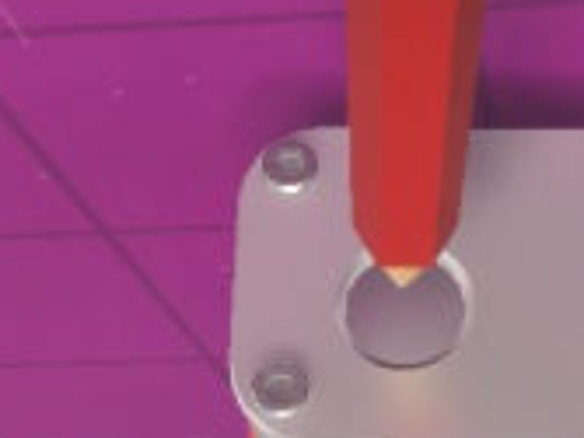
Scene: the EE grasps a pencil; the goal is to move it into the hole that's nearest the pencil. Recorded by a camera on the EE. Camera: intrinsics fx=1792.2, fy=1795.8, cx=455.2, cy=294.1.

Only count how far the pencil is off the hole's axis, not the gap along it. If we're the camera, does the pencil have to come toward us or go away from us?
away from us
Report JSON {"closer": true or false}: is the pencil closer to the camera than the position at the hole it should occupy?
{"closer": true}
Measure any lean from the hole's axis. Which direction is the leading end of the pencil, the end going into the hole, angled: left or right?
left
